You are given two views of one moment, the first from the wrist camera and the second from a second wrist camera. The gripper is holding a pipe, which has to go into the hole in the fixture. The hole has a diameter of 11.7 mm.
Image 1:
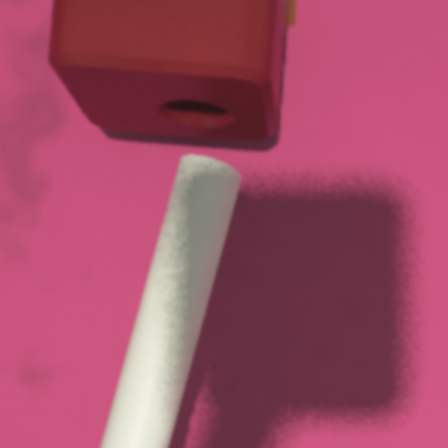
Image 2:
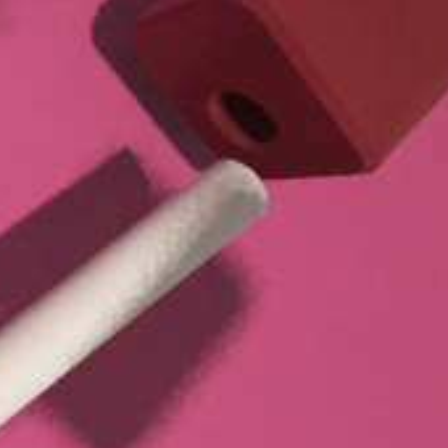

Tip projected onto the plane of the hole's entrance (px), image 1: [216, 102]
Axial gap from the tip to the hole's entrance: 12 mm

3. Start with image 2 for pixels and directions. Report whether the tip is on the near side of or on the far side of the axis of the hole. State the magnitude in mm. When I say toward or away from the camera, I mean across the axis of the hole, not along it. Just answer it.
4 mm to the near side

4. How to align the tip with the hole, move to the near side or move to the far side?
Far side

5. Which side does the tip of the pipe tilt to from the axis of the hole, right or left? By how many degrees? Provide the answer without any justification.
7° right

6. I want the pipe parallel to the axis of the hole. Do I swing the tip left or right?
Left
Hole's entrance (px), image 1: [196, 114]
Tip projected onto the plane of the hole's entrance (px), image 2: [286, 138]
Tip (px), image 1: [211, 169]
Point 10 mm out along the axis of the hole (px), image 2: [204, 162]
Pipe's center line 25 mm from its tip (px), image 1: [174, 301]

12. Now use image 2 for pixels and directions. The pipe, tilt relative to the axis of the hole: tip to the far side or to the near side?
Far side

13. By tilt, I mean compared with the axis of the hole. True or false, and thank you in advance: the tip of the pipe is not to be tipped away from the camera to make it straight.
True
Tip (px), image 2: [238, 188]
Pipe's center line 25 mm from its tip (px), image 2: [128, 275]
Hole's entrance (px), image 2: [242, 122]
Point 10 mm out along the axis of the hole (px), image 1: [191, 167]
